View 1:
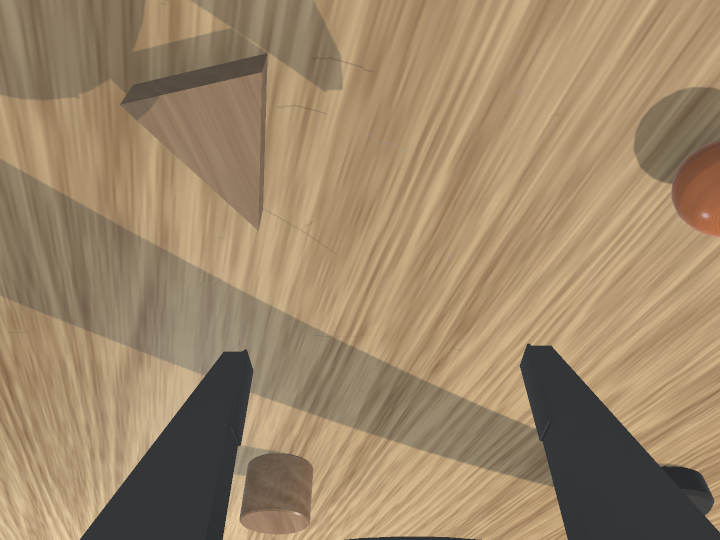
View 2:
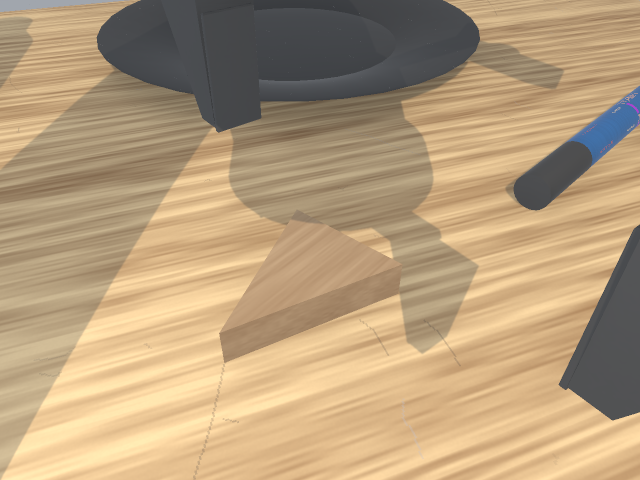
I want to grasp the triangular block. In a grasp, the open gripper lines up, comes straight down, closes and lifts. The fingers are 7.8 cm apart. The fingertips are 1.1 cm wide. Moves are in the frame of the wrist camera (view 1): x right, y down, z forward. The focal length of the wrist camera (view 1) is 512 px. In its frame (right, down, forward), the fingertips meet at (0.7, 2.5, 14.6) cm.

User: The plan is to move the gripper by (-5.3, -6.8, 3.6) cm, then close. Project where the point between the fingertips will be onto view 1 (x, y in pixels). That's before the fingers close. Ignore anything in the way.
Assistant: (232, 150)

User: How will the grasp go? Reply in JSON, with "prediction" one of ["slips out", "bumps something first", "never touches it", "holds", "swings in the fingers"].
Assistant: {"prediction": "holds"}
